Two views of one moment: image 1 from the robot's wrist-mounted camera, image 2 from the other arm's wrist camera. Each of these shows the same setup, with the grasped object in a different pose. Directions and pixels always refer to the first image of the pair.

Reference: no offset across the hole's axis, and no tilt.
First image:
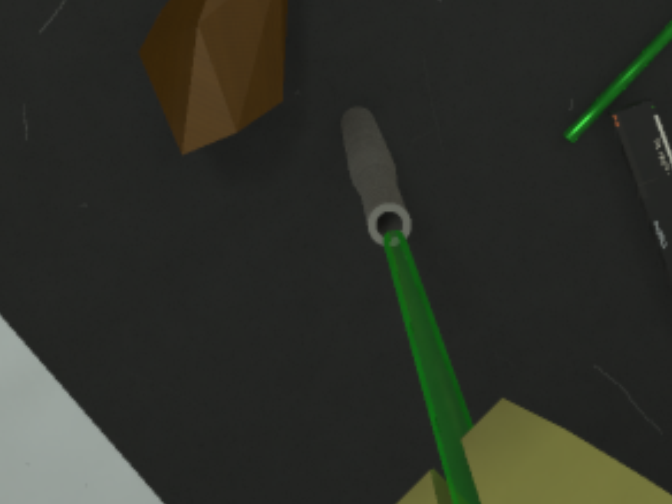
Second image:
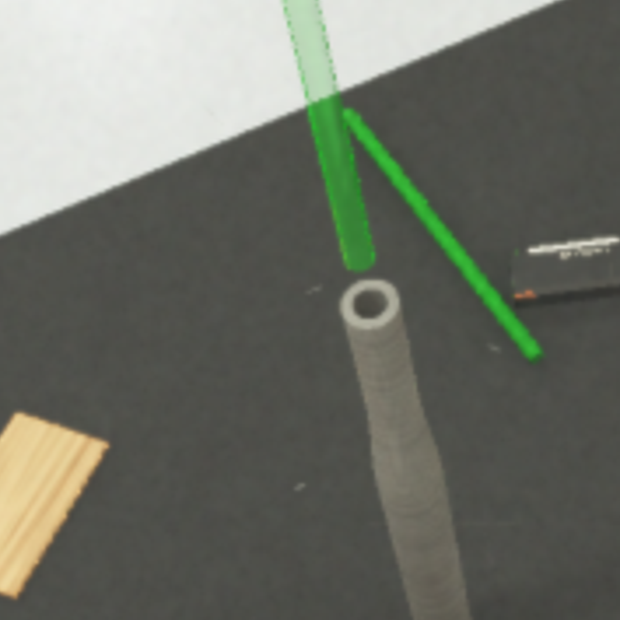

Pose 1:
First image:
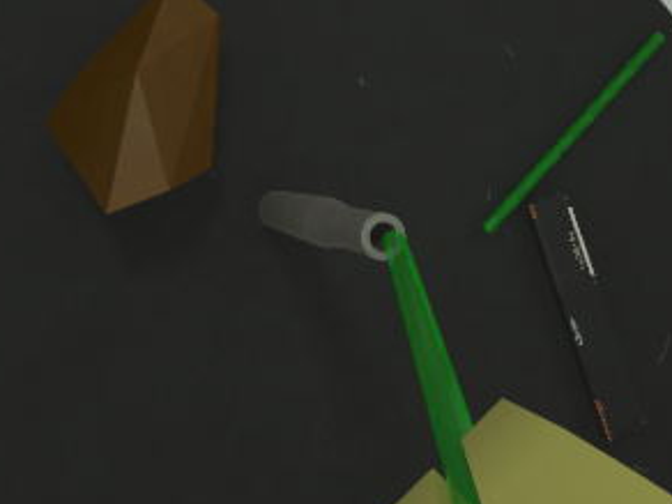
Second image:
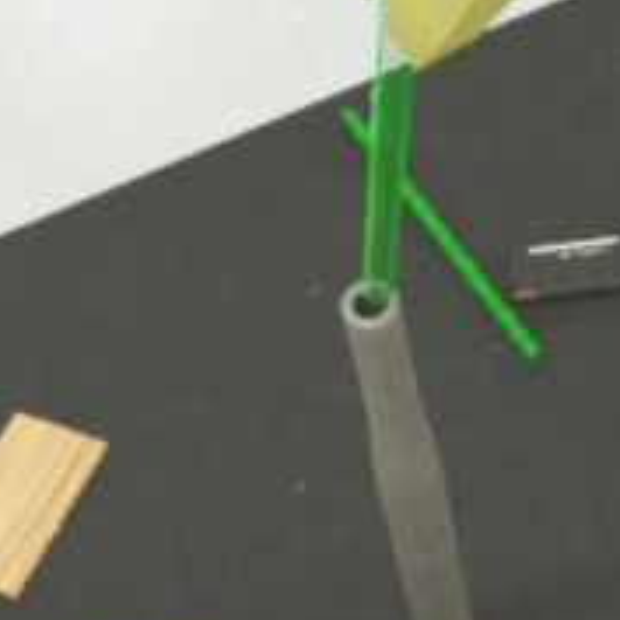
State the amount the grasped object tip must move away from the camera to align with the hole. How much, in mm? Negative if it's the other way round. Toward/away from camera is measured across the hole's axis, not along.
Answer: -2

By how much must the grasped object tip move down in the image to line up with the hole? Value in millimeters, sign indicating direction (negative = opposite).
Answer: 0
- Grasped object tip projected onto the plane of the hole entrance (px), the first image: (393, 240)

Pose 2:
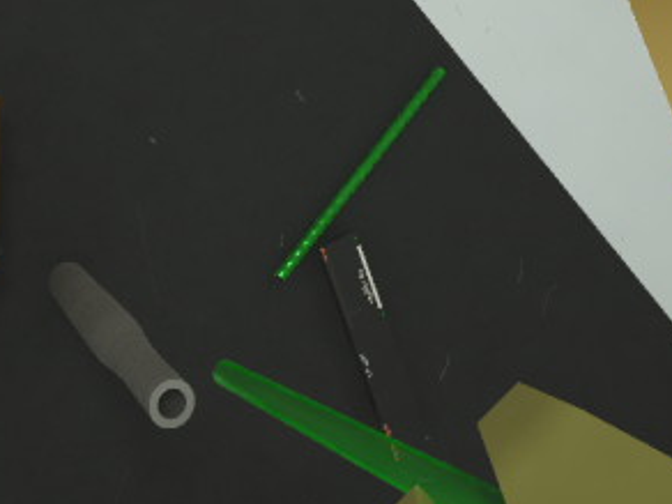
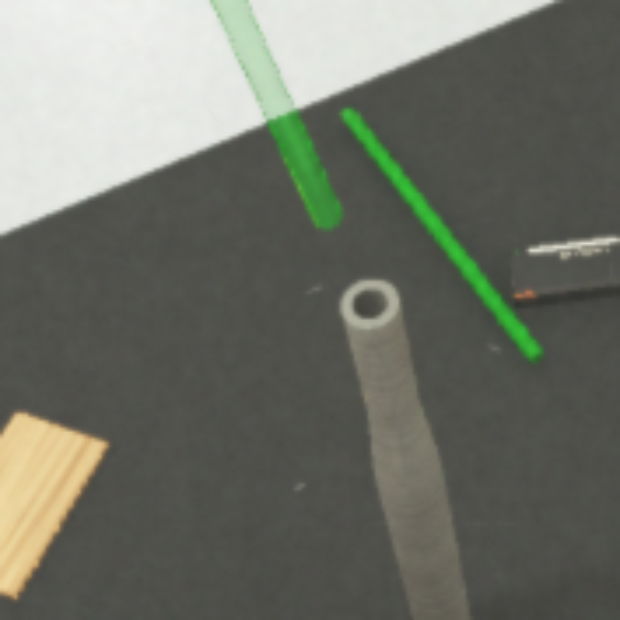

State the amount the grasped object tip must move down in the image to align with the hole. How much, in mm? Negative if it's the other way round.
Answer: 8

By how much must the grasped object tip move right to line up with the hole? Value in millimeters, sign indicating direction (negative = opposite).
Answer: -8
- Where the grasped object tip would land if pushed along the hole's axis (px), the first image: (208, 358)
